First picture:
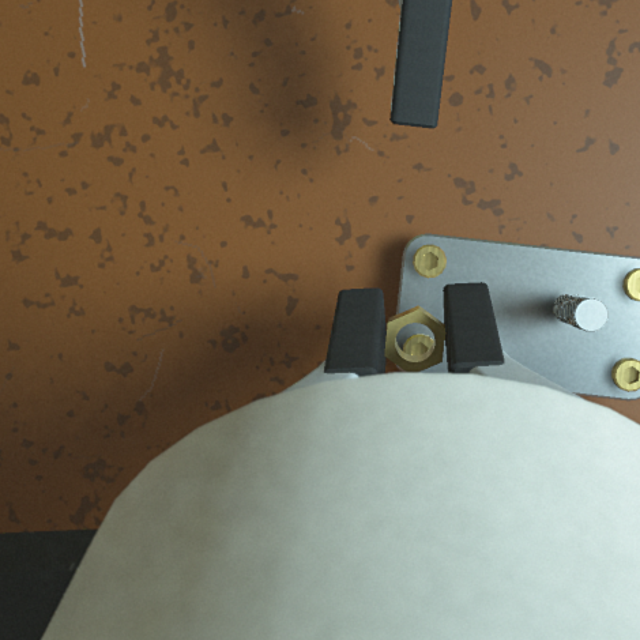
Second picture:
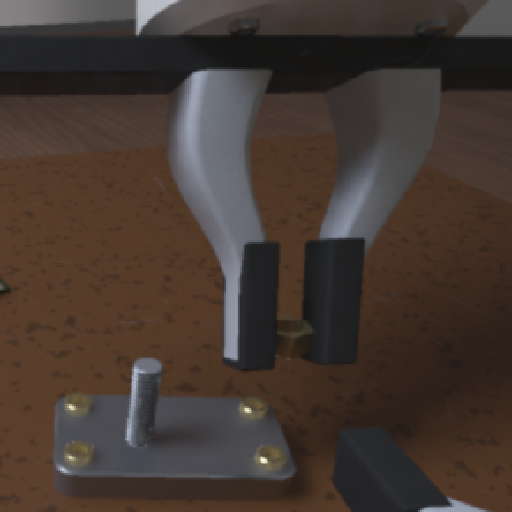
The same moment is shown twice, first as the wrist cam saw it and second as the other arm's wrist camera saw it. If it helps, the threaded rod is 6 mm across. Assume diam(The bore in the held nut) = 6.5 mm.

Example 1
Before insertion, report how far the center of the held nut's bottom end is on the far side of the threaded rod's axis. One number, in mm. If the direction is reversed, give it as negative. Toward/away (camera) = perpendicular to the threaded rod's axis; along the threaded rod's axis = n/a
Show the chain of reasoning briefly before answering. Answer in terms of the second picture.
The second picture: leading end at [282, 347], threaded rod at [148, 365]
The first picture: leading end at [415, 336], threaded rod at [591, 315]
Let g be the gap along the axis, d the offset away from the second picture's camera, and s the offset to the right in the second picture
s ≈ 26.6 mm
In the second picture it looks 6.7 mm out along the axis: 0.84 g + 0.54 d - 0.06 s = 6.7
In the first picture it looks 11.7 mm across the axis (down is positive): 0.99 d - 0.1 s = 11.7
Solving: g = 0.6 mm, d = 14.5 mm
Final answer: 14.5
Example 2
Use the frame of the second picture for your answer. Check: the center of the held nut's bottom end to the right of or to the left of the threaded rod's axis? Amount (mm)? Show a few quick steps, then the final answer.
Leading end at [282, 347], threaded rod at [148, 365]
Gap along the axis ≈ 0.6 mm
Pushed straight on, it lands at [282, 350]
Its miss has a component of 128.4 px right
Scale that way ≈ 4.83 px/mm
Offset = 128.4 / 4.83 = 26.6 mm
Final answer: 26.6 mm right
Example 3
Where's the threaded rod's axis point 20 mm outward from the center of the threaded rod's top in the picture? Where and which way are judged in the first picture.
[625, 324]
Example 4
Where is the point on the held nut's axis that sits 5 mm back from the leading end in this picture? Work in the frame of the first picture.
[415, 342]
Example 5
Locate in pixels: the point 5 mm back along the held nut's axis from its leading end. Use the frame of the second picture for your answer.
[287, 326]
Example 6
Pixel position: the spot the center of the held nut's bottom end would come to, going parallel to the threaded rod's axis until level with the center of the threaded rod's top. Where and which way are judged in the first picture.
[415, 336]
